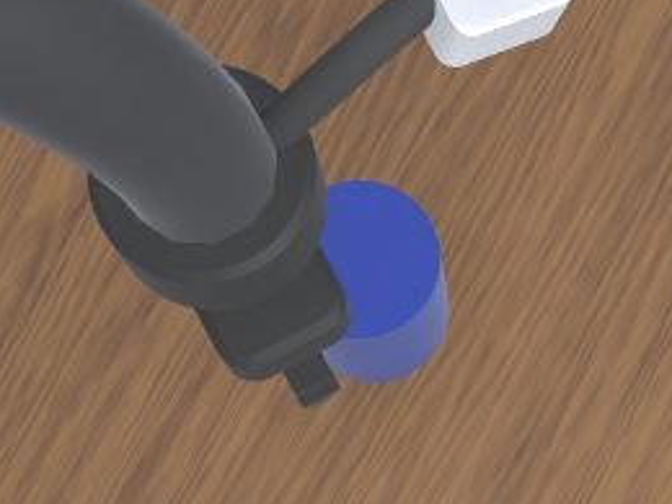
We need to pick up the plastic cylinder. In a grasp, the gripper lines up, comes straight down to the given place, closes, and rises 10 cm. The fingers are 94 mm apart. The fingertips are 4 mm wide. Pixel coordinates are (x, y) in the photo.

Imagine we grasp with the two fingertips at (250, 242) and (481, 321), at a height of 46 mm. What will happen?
It's held firmly, and lifts cleanly.
